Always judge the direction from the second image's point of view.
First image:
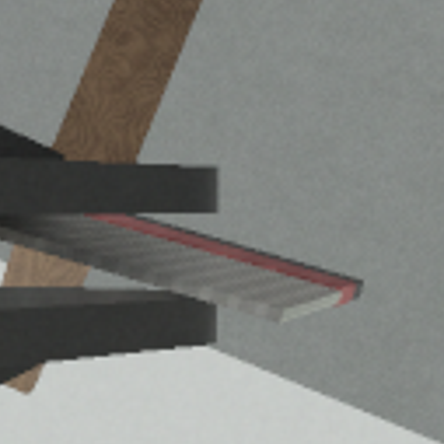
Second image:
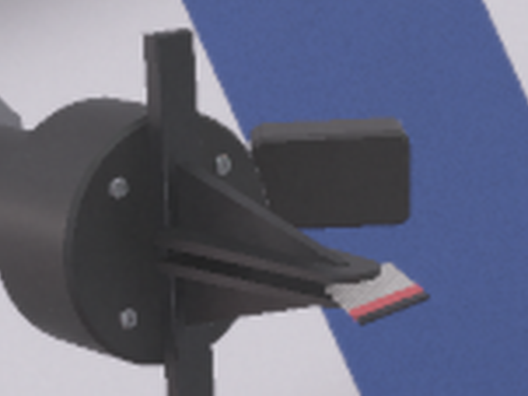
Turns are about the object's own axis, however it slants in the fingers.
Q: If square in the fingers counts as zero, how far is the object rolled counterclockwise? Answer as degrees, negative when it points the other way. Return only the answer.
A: 16
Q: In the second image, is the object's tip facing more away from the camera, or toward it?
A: toward
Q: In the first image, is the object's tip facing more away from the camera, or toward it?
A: away
